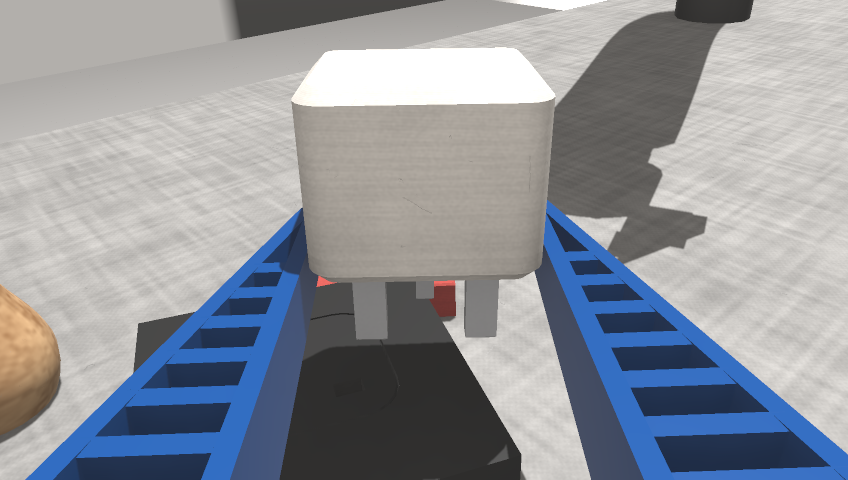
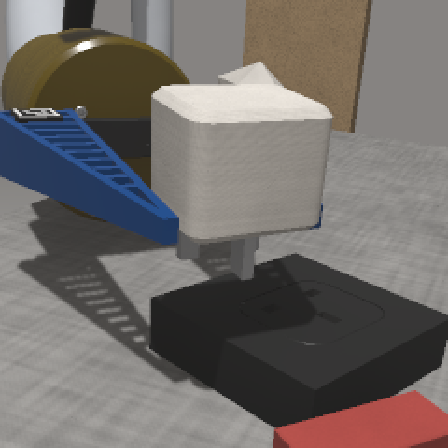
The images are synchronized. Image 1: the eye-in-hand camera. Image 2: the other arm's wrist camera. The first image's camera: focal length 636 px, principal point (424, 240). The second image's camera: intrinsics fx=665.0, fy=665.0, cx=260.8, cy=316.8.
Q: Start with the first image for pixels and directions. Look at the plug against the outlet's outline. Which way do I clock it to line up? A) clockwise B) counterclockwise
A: B
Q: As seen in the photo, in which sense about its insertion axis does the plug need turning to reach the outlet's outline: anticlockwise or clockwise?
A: anticlockwise
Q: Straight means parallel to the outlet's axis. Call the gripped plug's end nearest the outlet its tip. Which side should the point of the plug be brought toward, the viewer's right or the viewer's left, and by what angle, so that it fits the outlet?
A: The viewer's right, 2°
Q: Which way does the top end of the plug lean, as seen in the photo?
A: Right
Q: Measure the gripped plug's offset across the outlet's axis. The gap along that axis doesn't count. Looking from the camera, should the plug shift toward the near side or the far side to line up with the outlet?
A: Far side
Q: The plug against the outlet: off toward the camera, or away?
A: toward the camera
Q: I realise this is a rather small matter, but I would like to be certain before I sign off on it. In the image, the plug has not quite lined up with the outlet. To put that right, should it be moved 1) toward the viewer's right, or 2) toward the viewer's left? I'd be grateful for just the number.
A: 2
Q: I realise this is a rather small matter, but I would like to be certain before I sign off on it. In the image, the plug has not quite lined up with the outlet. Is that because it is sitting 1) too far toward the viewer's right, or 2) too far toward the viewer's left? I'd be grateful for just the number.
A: 1
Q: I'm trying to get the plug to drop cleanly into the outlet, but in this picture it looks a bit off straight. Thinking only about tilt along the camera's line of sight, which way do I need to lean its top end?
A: Toward the camera
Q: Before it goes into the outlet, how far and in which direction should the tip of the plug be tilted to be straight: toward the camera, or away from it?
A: 3° away from the camera
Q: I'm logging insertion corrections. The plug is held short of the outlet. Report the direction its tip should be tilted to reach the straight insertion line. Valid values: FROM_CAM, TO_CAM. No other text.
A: FROM_CAM
